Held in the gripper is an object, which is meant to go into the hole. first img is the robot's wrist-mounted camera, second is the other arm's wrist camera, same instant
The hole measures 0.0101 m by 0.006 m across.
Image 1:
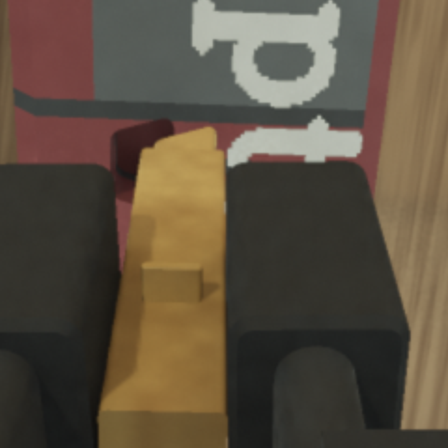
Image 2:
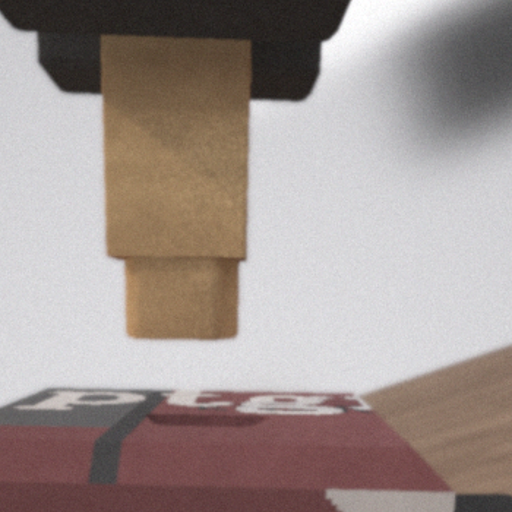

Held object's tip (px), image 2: (179, 338)
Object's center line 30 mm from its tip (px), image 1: (169, 397)
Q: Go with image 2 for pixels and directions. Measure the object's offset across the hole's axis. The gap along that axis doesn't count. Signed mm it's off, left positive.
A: 2.1 mm
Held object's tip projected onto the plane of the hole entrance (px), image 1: (186, 144)
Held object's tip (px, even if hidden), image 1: (184, 173)
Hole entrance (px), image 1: (141, 166)
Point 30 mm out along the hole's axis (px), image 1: (110, 365)
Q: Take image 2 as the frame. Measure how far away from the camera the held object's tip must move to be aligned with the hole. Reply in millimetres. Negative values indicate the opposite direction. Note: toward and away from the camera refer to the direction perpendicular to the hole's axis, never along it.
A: -4.4
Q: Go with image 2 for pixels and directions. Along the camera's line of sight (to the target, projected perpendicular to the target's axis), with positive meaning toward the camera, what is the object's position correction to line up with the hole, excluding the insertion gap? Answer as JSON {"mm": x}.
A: {"mm": 4.4}
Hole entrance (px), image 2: (205, 420)
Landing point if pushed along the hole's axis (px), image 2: (179, 412)
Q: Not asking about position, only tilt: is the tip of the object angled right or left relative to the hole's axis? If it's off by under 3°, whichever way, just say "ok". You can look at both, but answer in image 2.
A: ok
